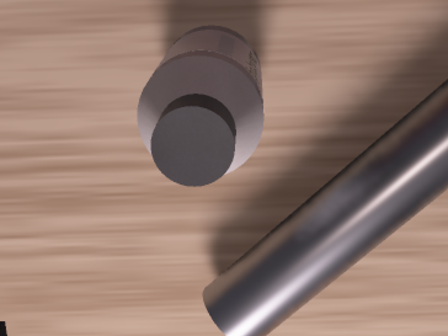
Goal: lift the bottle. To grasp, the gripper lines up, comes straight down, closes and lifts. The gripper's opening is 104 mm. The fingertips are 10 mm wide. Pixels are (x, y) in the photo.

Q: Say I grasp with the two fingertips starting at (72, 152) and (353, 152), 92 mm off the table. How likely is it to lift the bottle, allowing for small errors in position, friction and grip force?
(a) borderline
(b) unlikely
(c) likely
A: a
